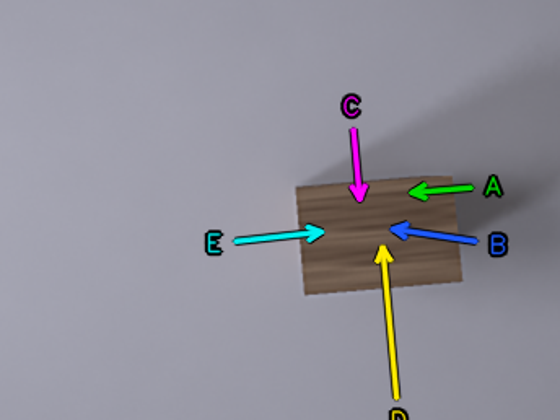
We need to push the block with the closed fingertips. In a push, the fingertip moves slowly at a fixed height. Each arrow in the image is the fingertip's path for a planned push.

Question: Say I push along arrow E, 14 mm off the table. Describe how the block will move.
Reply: It slides along with almost no turn.
